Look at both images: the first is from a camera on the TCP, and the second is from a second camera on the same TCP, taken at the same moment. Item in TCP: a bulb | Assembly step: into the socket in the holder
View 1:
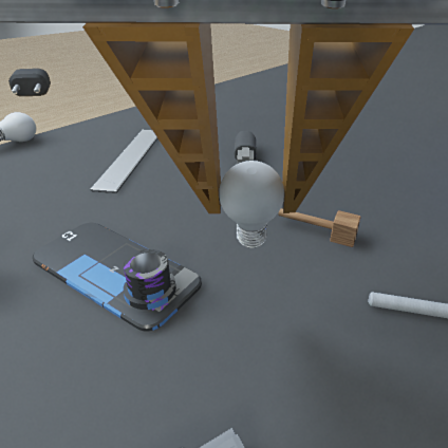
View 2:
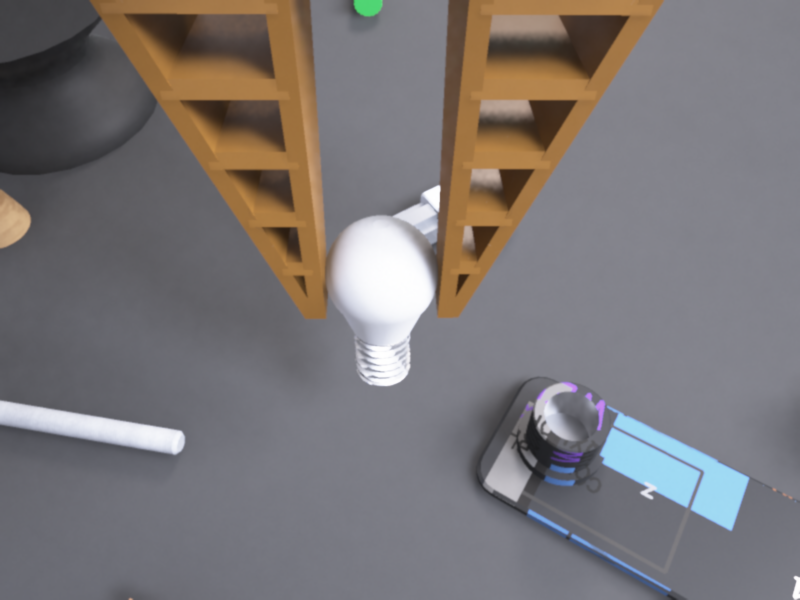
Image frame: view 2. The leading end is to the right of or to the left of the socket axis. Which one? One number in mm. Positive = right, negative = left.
-44.1

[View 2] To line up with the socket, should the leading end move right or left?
right

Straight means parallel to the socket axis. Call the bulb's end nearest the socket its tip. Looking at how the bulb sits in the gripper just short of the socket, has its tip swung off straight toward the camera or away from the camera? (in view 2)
Its tip has swung 17.4° toward the camera.

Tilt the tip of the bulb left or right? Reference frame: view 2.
Left

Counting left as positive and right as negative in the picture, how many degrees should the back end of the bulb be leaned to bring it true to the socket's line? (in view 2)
-2.2°

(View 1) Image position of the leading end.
[252, 236]

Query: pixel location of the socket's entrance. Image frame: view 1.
[146, 262]

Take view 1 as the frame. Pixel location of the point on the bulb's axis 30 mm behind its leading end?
[251, 185]

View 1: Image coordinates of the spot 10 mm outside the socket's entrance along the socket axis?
[143, 244]

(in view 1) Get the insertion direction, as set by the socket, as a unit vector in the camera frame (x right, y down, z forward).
[-0.04, 0.84, 0.55]

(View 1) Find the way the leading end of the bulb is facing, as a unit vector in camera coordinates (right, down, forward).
[-0.02, 0.63, 0.77]

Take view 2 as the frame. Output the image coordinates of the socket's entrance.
[572, 415]

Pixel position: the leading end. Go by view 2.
[382, 368]

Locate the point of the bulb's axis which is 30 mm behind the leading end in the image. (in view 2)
[381, 254]

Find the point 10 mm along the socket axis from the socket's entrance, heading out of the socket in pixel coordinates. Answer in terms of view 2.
[580, 396]

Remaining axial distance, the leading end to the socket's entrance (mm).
18.4 mm

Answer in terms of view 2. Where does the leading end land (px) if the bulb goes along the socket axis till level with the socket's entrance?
[385, 406]

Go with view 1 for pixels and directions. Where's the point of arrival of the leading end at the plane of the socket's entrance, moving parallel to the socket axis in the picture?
[250, 270]

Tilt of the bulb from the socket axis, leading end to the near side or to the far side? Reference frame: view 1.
far side

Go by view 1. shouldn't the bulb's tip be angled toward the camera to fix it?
yes
